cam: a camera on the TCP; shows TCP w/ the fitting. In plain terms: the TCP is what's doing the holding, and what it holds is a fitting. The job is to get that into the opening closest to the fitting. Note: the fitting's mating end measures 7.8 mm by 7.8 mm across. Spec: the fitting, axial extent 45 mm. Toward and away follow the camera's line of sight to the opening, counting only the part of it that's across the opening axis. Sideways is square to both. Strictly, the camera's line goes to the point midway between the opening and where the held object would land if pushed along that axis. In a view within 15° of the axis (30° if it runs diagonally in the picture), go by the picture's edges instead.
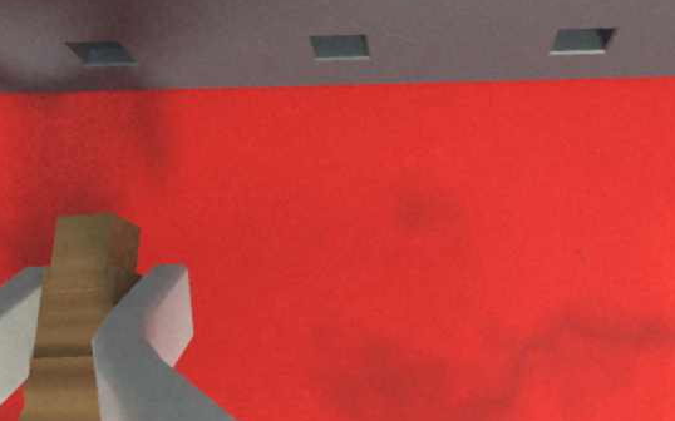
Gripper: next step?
Swing the fitting's tail end 2 degrees further from the camera, pivoting on its tip. Turn it 9 degrees clockwise, as seen from its tail end. Shift the fitting 2 mm to the left and 5 mm further from the camera. Then guide it straight in.
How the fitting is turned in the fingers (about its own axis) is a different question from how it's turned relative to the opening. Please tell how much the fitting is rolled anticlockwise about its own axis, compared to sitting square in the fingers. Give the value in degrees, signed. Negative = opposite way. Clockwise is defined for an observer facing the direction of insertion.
9
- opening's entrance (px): (100, 54)
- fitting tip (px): (100, 221)
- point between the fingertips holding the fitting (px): (113, 298)
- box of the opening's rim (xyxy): [62, 42, 136, 65]
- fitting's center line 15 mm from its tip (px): (87, 332)
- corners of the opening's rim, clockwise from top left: (62, 43), (117, 42), (136, 64), (84, 65)
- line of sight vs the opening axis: 67 degrees
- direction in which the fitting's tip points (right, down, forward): [-0.01, -0.95, 0.33]
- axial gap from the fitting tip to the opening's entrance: 26 mm
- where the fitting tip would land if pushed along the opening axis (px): (116, 43)
